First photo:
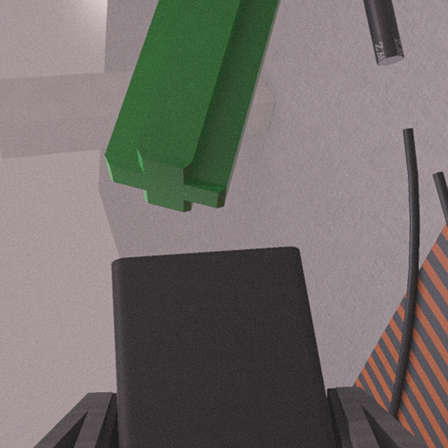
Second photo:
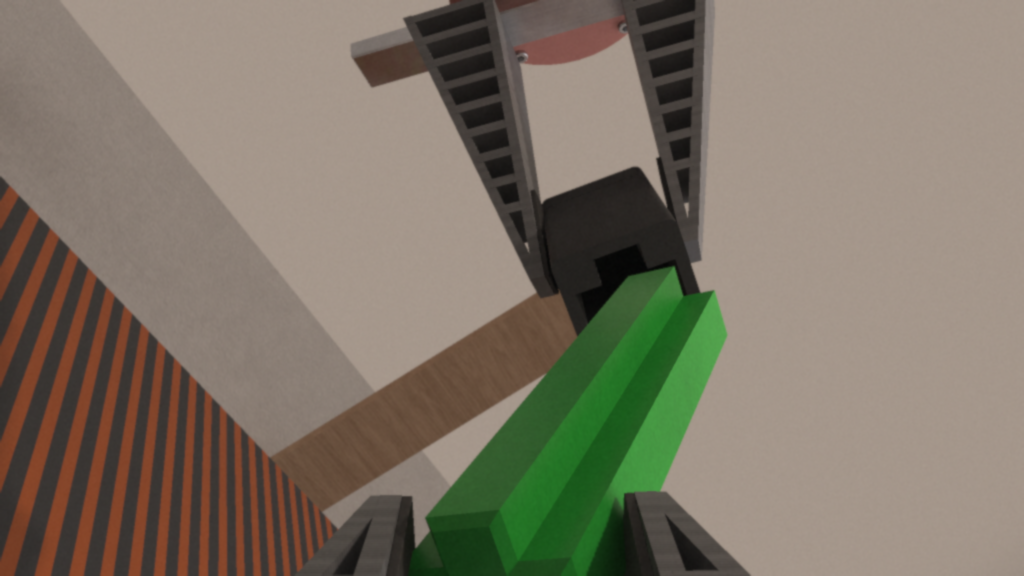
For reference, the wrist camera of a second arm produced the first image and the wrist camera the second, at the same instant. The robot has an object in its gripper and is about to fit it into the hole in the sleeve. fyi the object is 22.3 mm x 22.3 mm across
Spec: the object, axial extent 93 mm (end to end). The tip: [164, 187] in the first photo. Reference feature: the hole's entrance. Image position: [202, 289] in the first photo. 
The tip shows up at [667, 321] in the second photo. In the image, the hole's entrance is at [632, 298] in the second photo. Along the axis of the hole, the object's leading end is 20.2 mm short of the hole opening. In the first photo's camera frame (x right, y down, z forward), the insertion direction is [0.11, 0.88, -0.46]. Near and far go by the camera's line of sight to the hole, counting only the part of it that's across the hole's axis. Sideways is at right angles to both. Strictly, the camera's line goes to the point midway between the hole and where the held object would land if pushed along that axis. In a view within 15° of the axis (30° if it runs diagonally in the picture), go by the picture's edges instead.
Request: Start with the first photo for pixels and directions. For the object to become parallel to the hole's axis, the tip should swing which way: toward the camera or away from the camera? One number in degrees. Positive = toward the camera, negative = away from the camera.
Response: 7.2
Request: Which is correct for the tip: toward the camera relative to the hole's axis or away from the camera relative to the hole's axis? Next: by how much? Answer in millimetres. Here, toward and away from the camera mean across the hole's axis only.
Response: 1.3 mm toward
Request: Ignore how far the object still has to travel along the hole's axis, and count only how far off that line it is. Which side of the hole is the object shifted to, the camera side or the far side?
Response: The camera side, 1.3 mm.
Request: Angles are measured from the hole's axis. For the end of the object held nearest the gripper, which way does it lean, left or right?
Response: right
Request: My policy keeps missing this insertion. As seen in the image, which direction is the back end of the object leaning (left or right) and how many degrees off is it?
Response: Right, 20.7 degrees
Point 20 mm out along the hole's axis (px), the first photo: [191, 189]
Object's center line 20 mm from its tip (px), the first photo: [193, 94]
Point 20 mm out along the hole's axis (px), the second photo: [645, 332]
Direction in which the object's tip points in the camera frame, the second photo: [0.37, -0.31, 0.87]
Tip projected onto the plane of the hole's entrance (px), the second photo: [652, 287]
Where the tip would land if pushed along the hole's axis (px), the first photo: [173, 289]
